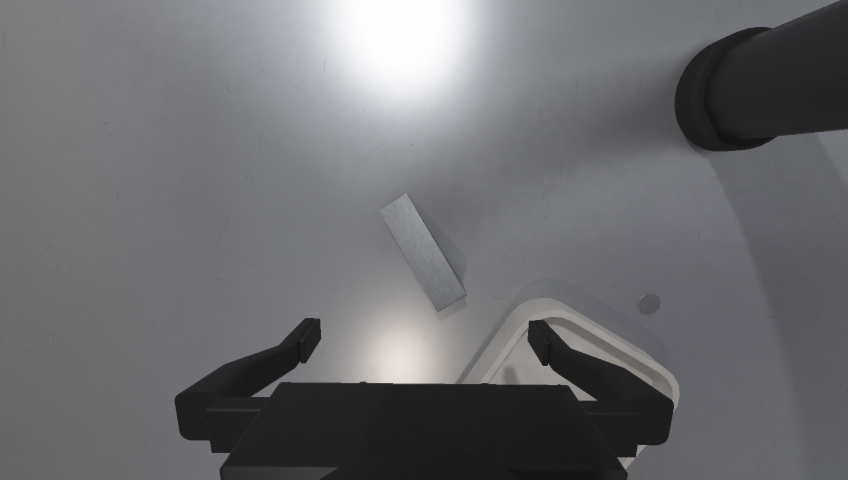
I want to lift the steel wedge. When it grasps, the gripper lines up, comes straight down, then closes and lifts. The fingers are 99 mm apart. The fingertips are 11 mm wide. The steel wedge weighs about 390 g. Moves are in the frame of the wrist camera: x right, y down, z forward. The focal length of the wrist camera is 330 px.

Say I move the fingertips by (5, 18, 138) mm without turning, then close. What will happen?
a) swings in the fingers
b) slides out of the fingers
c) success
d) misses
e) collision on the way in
b

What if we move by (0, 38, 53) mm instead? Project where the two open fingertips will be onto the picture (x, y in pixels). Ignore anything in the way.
(347, 365) and (502, 366)

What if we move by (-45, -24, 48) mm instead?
(273, 268) and (431, 270)

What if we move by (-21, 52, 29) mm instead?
(299, 405) and (474, 407)

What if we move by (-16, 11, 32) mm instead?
(310, 331) and (482, 333)

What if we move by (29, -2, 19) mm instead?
(386, 315) and (571, 317)

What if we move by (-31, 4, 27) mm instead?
(280, 323) and (457, 324)

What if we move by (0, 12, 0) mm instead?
(321, 353) and (527, 354)

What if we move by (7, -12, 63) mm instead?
(360, 286) and (508, 287)
